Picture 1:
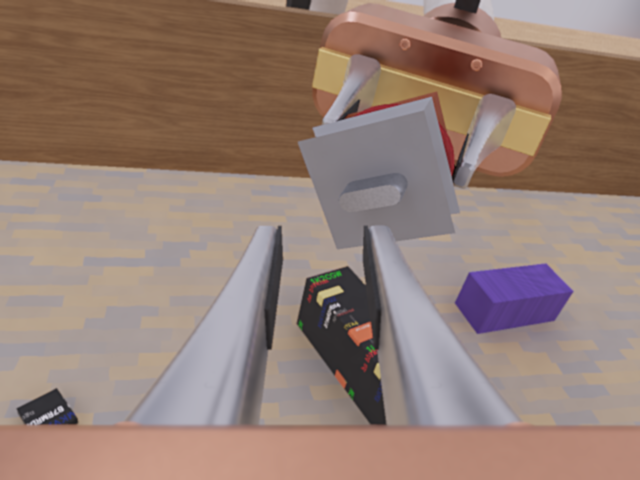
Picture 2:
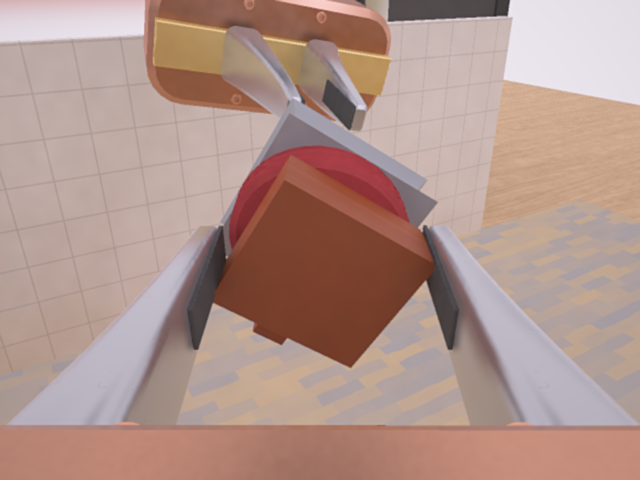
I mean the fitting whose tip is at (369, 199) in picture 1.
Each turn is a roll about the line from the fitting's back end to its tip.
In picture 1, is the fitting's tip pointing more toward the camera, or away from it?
Toward

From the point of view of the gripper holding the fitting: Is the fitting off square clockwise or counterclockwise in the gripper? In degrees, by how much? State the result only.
31.7° clockwise

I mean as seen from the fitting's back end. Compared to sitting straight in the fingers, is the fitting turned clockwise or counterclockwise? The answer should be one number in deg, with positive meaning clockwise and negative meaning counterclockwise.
31.7

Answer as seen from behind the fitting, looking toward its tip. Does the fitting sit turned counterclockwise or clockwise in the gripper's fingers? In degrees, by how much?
31.7° clockwise
